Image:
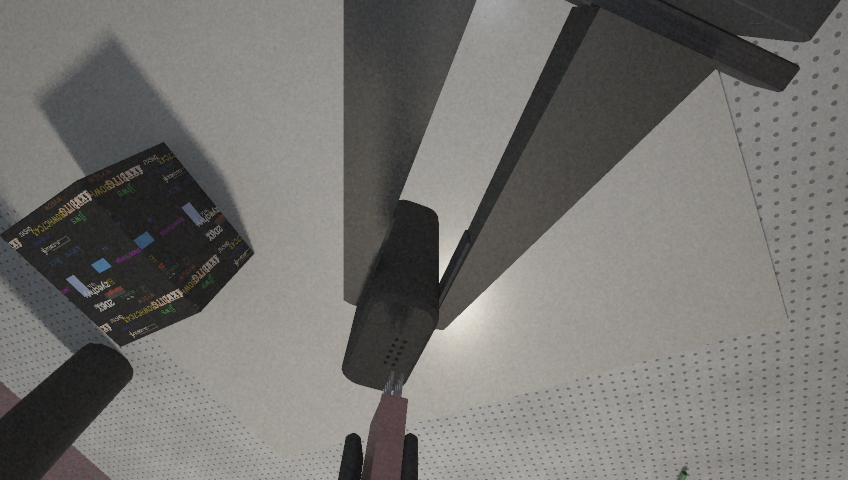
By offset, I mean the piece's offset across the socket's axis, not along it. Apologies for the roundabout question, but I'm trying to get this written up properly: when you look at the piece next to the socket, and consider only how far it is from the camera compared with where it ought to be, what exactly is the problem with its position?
It's too close to the camera
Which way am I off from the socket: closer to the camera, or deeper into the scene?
Closer to the camera.
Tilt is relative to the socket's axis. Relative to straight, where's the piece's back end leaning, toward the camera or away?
It's leaning away from the camera.
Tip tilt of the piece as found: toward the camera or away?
As found, the tip is tilted 3.0° toward the camera.
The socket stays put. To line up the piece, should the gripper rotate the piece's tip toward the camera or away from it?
Rotate the tip 3.0° away from the camera.
